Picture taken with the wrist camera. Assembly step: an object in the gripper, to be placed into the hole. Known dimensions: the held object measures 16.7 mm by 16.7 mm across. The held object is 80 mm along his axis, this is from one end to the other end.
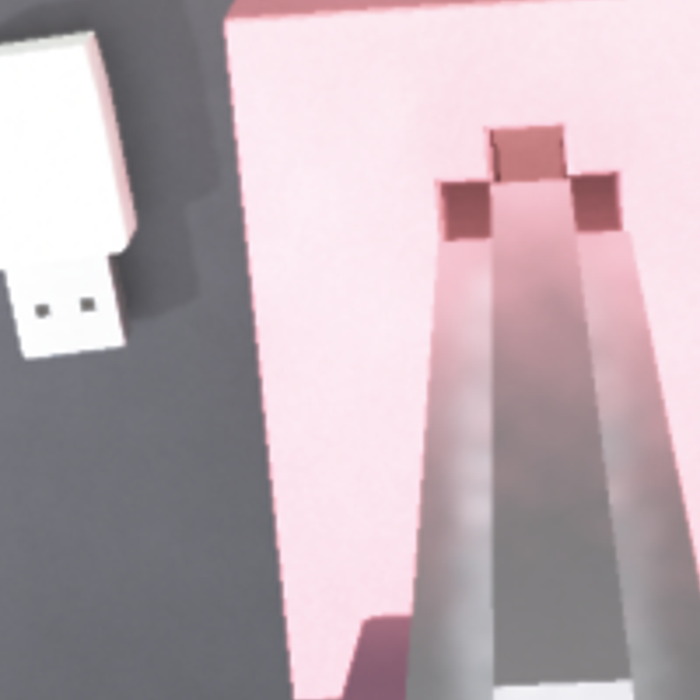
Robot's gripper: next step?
It's lined up and straight, so slide it straight in.
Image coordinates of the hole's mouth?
(532, 214)
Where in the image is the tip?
(535, 272)
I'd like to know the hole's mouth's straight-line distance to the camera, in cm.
19.5 cm
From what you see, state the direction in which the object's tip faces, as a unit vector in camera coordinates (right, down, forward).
[0.04, -0.26, 0.96]
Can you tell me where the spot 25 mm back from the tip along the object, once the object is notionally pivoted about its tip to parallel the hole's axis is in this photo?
(542, 389)
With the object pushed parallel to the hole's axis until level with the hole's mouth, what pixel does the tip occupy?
(532, 214)
